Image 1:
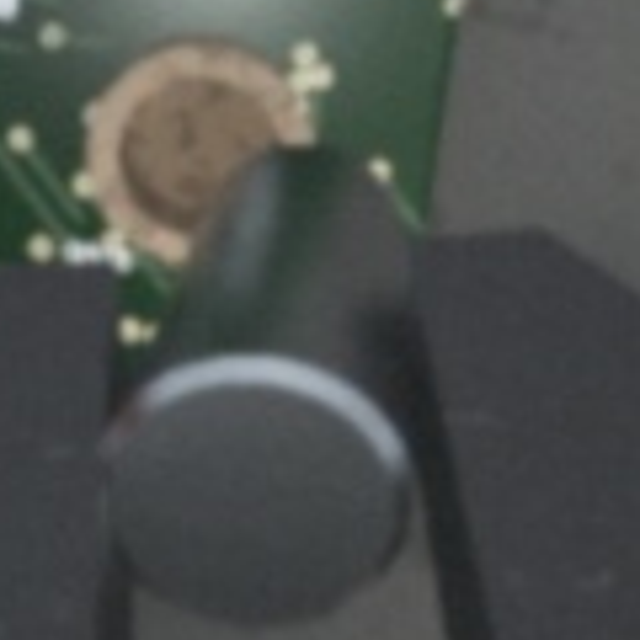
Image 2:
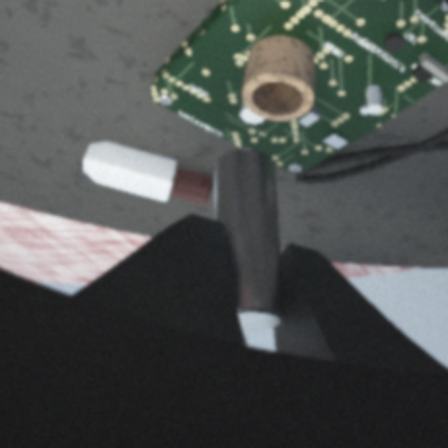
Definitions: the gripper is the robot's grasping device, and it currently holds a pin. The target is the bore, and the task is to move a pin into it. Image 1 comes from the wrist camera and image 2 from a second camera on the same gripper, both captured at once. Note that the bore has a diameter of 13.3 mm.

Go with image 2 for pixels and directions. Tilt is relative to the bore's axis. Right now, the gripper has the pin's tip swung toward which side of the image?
Left
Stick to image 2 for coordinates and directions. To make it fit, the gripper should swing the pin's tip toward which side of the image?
Right
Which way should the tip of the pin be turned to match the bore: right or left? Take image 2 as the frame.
Right
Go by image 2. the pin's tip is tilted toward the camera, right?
no
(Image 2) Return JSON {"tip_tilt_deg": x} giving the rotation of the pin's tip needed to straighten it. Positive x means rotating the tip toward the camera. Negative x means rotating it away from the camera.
{"tip_tilt_deg": 3}
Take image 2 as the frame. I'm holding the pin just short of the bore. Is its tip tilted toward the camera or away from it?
Away from the camera.
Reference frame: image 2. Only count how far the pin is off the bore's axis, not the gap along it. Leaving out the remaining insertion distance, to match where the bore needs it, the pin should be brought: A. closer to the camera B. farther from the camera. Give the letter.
B
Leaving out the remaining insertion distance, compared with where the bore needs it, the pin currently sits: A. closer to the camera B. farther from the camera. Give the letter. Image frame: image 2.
A
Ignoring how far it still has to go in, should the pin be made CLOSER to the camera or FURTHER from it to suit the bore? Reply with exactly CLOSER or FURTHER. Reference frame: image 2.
FURTHER
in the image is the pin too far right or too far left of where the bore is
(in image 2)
too far left
